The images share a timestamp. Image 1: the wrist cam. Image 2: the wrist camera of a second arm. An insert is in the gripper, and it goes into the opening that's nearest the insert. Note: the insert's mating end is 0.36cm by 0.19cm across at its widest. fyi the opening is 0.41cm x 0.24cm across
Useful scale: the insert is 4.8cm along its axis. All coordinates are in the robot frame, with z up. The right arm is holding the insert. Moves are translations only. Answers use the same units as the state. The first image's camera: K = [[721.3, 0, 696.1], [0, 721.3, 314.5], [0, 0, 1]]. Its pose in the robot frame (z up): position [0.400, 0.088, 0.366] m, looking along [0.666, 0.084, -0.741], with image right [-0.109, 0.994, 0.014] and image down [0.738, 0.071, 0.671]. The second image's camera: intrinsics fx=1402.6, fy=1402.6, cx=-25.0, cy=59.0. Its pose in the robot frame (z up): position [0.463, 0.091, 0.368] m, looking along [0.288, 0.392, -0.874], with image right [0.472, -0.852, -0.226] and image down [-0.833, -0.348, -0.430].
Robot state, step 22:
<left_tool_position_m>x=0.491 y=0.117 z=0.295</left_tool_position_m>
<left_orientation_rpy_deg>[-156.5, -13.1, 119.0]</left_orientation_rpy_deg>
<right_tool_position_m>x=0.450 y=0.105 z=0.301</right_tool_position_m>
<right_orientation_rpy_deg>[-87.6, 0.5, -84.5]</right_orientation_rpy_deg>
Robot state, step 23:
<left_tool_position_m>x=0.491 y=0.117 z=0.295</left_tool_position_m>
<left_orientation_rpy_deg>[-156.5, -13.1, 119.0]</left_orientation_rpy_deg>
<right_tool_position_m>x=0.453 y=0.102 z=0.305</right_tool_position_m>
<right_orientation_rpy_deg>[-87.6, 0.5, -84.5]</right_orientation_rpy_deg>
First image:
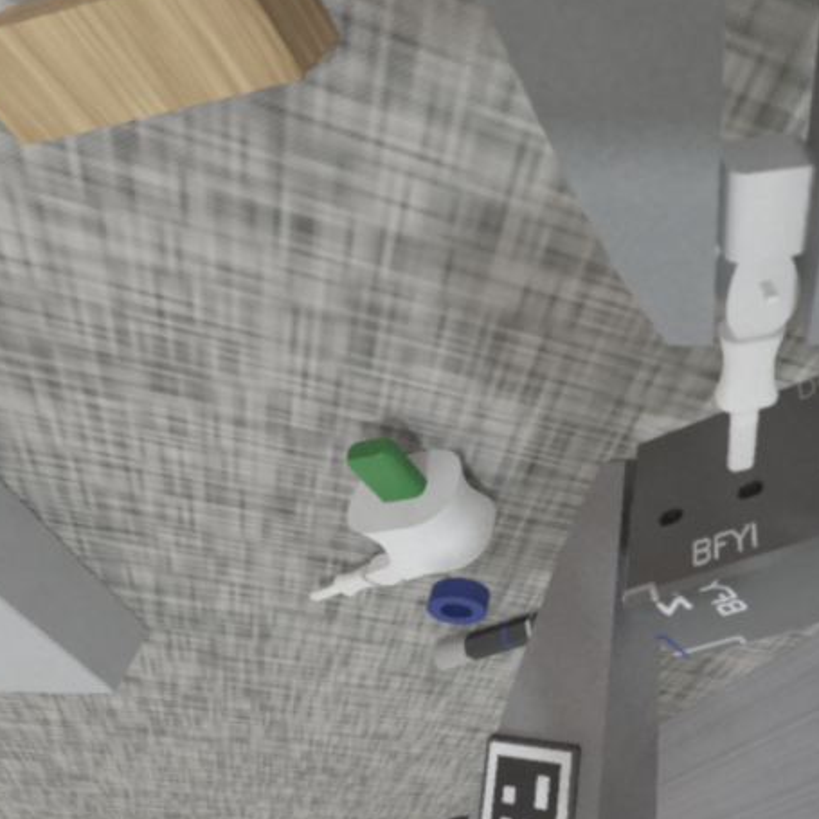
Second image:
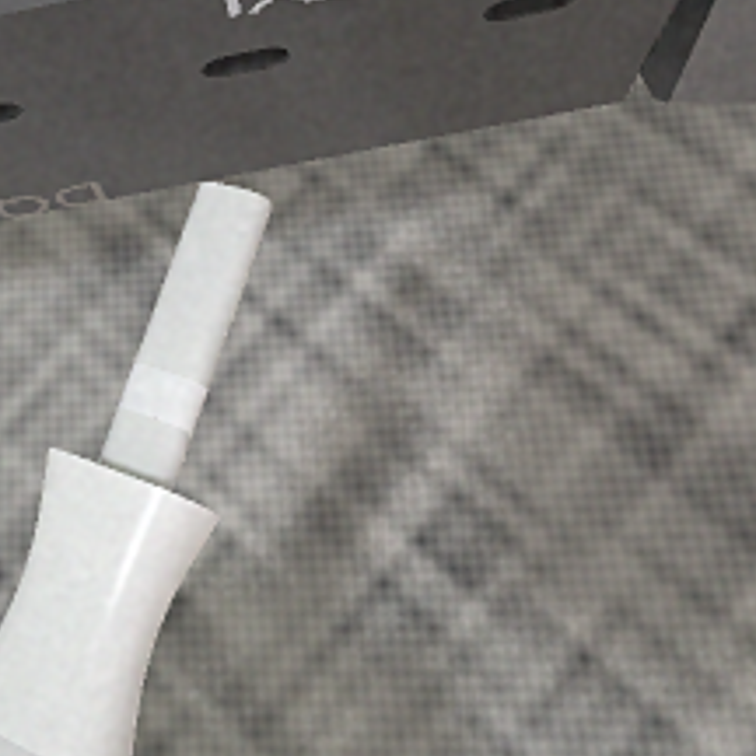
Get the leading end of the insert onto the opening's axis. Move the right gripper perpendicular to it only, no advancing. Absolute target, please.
x=0.454 y=0.101 z=0.304

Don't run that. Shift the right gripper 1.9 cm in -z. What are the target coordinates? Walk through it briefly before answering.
Now at x=0.453 y=0.102 z=0.305
Move by x=0.000 y=0.000 z=-0.019
x: 0.453 + 0.000 = 0.453
y: 0.102 + 0.000 = 0.102
z: 0.305 - 0.019 = 0.286
=> x=0.453 y=0.102 z=0.286
